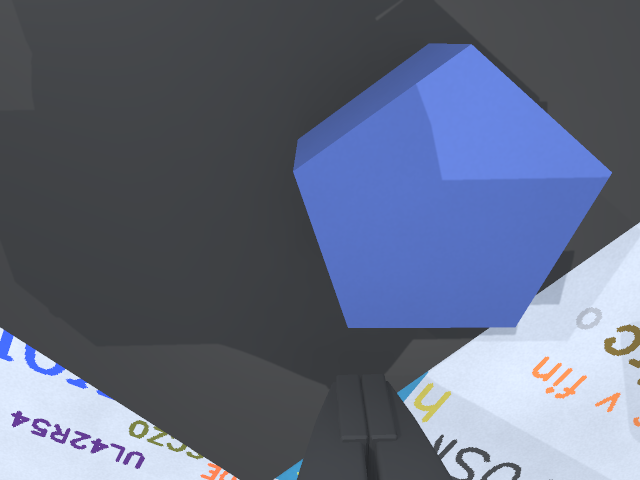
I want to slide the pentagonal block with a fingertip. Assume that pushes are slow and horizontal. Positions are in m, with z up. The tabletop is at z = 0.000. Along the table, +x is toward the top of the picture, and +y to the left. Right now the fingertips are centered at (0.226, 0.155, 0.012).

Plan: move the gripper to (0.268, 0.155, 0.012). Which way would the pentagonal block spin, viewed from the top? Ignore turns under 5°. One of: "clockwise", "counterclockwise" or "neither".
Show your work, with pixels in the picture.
The push goes from (359, 404) to (366, 255).
In the picture, it goes mostly up.
The center of mass is at (428, 196).
The push's line passes left of the center of mass.
Pushing up, left of the center of mass, turns it clockwise.
Answer: clockwise
